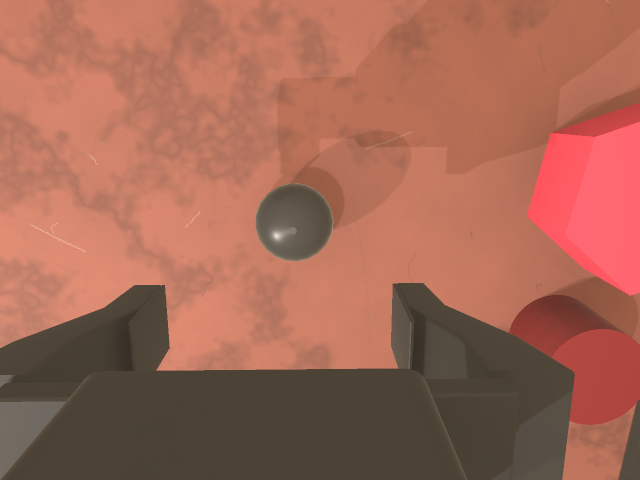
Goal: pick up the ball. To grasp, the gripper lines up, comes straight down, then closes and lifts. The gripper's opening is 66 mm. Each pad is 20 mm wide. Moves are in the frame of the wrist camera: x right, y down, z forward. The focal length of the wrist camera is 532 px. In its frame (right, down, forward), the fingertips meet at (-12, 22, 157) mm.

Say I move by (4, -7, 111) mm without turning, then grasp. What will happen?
A finger catches its edge, and pushes it aside.

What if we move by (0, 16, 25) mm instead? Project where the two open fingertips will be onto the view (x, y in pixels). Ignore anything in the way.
(188, 352) and (381, 350)

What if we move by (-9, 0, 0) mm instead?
(137, 316) and (361, 314)

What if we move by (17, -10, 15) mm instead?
(233, 277) and (437, 276)

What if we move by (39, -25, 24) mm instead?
(301, 233) and (495, 231)

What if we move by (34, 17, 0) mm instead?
(284, 374) and (507, 372)

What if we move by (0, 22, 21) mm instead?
(185, 373) and (383, 371)

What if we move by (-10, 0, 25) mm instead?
(158, 306) and (351, 304)

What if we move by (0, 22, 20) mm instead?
(185, 374) and (383, 372)
